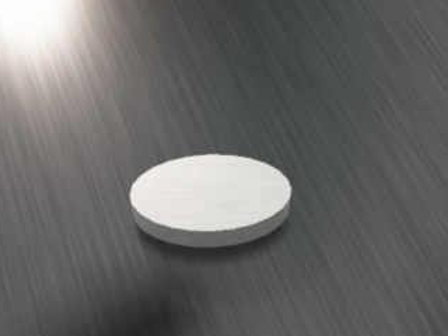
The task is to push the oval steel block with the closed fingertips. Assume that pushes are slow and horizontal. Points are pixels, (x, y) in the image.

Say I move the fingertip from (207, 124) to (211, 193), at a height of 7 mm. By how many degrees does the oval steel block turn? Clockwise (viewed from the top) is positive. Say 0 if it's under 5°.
0
